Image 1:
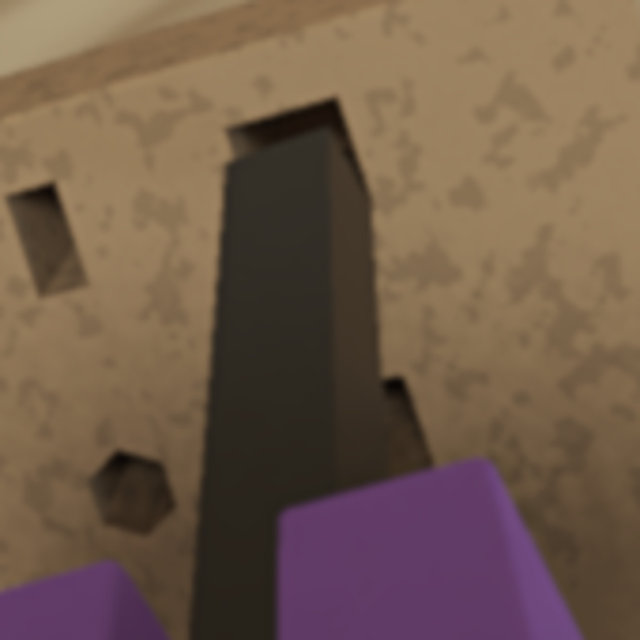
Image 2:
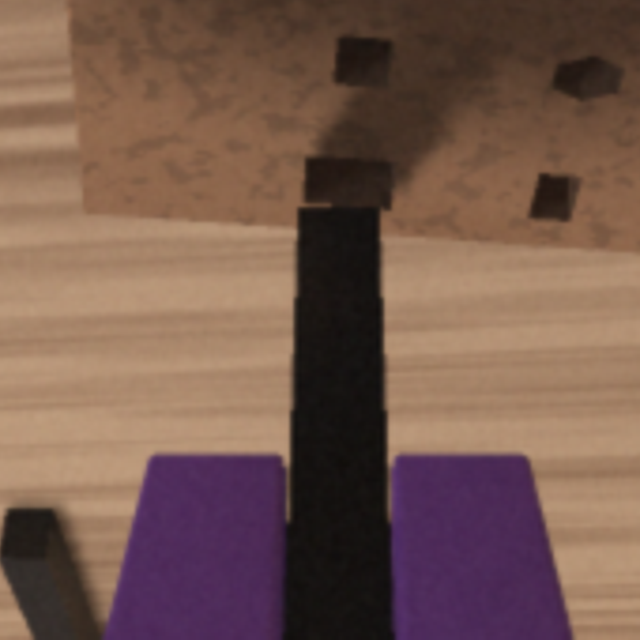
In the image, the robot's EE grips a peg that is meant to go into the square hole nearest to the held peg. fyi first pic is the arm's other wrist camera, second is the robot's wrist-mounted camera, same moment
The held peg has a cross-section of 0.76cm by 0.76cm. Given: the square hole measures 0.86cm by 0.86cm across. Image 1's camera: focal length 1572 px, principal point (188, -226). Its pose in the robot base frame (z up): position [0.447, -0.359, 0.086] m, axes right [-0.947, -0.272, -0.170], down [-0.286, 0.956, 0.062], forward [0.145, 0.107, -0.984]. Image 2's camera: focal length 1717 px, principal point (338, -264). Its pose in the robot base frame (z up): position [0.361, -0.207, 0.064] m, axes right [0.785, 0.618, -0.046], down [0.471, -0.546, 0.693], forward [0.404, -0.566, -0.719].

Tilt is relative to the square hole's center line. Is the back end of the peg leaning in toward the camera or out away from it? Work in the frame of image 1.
away
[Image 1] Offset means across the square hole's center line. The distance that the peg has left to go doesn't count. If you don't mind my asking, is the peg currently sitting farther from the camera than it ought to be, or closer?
closer
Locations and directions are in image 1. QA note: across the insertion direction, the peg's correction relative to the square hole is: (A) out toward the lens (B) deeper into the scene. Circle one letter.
B
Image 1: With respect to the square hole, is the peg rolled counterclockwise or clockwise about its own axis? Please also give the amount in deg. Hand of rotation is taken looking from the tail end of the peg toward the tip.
counterclockwise, 4°
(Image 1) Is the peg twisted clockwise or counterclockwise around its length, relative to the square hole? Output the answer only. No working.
counterclockwise
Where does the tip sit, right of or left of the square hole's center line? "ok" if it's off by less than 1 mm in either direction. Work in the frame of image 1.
ok
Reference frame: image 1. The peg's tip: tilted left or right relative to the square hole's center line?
left
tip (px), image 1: (299, 187)
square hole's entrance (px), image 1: (299, 169)
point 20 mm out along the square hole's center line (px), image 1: (265, 274)
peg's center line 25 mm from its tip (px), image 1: (296, 488)
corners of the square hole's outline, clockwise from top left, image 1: (223, 128), (337, 94), (376, 210), (261, 242)
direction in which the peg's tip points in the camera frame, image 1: [0.07, -0.40, 0.92]
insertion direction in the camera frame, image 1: [0.17, -0.06, 0.98]
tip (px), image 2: (338, 240)
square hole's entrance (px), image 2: (349, 183)
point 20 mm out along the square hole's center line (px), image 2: (339, 386)
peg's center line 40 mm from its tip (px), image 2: (338, 615)
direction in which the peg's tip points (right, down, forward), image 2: [0.00, -0.40, 0.92]
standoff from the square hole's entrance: 5.8 mm
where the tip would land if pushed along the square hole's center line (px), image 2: (341, 184)
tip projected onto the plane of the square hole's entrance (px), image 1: (307, 161)
